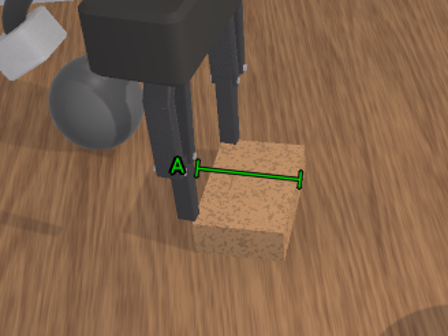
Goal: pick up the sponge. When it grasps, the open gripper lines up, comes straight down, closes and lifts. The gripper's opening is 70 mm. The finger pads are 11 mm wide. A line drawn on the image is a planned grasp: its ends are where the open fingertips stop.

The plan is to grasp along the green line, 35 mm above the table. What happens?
The fingers miss it, and close on air.
